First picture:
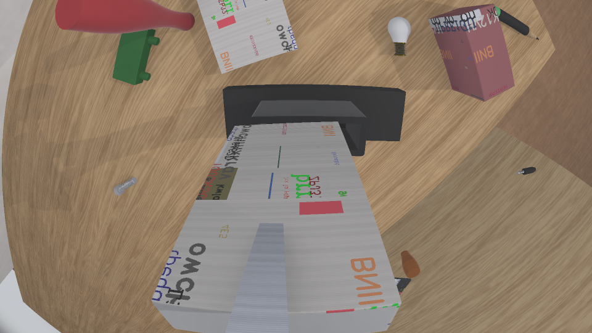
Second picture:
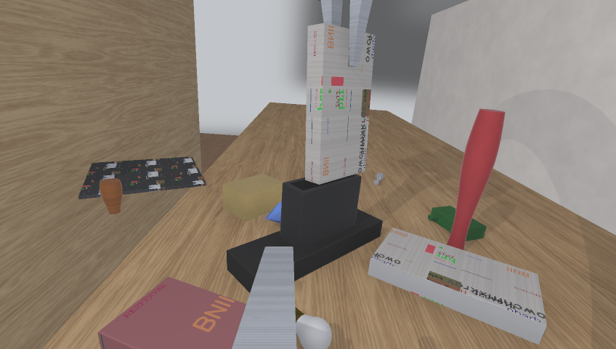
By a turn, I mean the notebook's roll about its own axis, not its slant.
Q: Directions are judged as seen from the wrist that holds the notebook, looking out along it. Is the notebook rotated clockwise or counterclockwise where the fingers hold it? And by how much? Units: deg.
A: 2 degrees counterclockwise
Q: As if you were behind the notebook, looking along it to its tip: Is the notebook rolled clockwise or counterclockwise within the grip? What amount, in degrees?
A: 2 degrees counterclockwise
